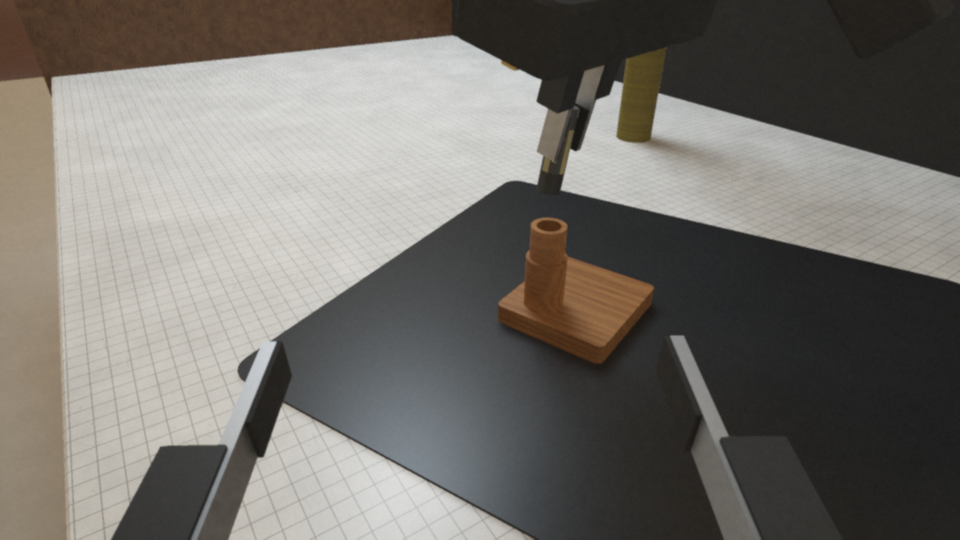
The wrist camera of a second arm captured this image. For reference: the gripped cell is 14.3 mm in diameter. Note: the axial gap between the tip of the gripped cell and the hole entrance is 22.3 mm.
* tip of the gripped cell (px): (547, 191)
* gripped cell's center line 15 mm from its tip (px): (553, 167)
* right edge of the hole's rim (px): (561, 226)
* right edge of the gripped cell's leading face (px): (559, 193)
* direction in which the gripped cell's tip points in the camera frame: [-0.15, 0.88, 0.45]
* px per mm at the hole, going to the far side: 0.7
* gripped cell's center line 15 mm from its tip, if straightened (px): (549, 167)
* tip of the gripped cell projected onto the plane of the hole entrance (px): (545, 225)
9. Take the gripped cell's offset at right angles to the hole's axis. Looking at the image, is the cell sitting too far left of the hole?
Yes
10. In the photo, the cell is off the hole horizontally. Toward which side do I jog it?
The right side
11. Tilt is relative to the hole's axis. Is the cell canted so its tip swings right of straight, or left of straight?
Left
